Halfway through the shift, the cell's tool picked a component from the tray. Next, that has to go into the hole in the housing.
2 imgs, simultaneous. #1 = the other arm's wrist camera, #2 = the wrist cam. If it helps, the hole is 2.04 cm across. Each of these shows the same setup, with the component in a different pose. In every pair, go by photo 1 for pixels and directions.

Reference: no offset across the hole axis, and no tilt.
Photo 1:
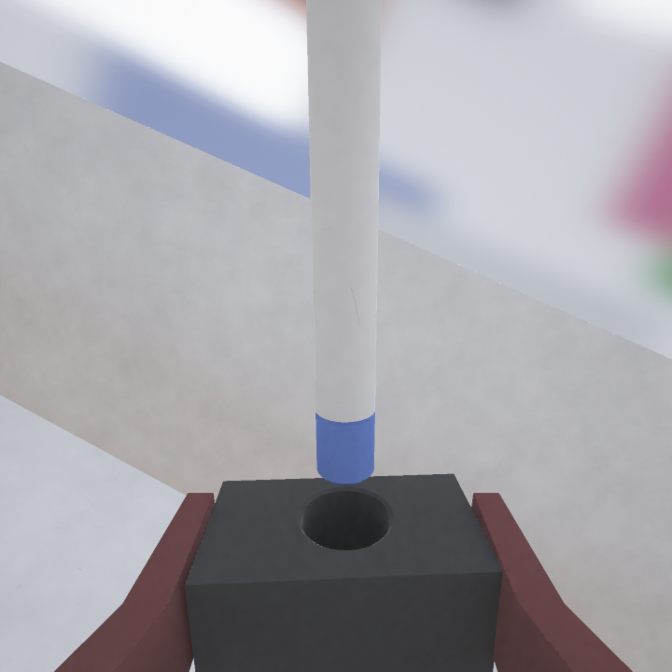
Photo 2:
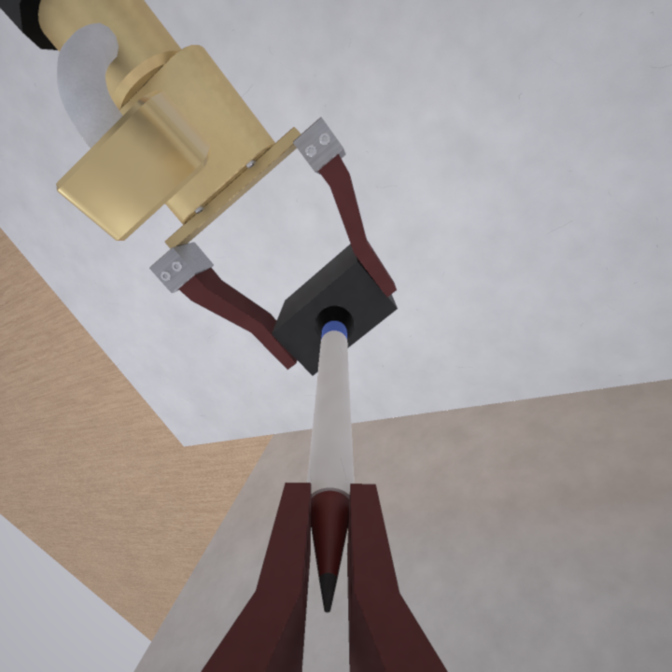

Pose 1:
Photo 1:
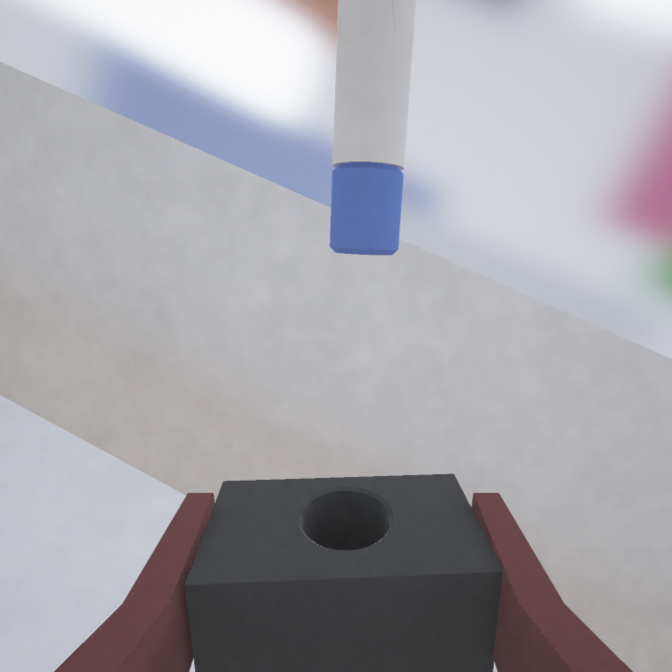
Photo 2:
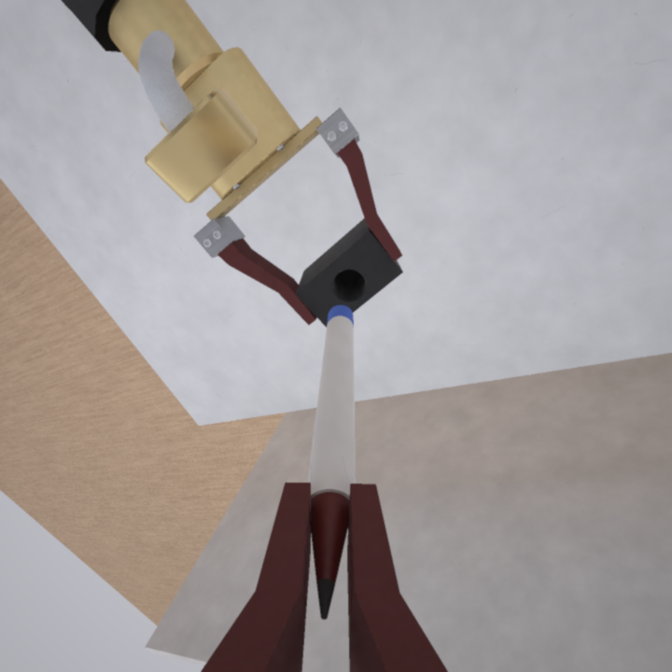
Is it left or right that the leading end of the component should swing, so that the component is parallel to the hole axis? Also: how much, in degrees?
3° right
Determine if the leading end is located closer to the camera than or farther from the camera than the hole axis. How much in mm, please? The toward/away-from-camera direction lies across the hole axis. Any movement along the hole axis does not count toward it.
3 mm closer
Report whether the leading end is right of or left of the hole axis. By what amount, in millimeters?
4 mm right
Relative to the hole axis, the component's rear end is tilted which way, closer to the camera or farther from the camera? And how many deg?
2° farther
